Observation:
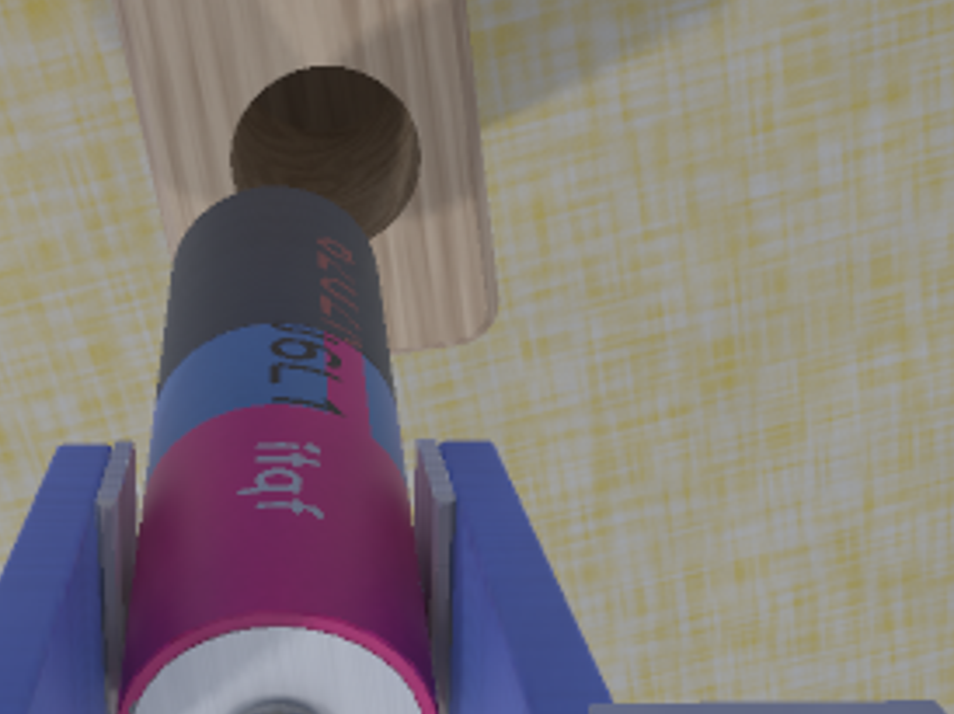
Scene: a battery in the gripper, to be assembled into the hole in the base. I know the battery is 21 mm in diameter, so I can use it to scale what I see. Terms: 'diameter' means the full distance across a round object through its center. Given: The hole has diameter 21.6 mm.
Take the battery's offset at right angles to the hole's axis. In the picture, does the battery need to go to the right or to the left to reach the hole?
It needs to go to the right.
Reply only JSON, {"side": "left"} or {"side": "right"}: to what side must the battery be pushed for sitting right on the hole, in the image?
{"side": "right"}
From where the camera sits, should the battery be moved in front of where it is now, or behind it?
in front
